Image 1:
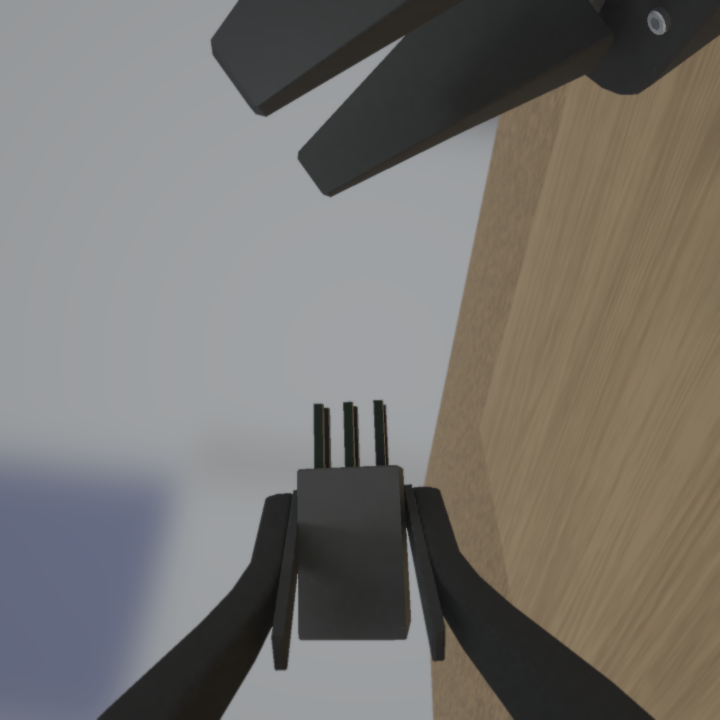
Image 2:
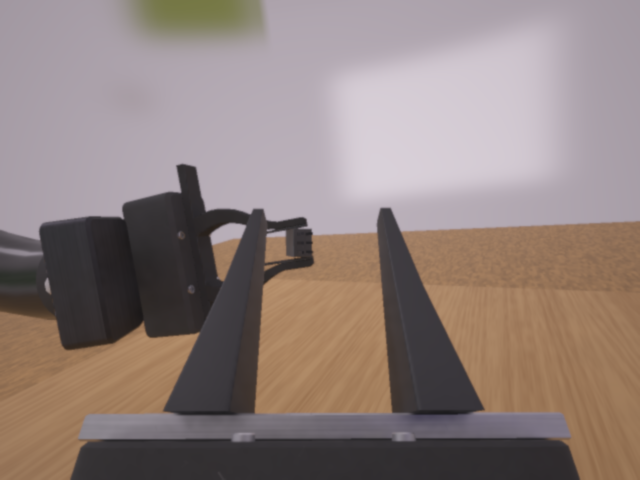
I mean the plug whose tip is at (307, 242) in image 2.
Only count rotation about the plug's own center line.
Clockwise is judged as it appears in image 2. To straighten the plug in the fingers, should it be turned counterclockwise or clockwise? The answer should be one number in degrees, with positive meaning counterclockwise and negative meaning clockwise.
9.3
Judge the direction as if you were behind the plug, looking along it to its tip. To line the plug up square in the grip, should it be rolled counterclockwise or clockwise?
clockwise
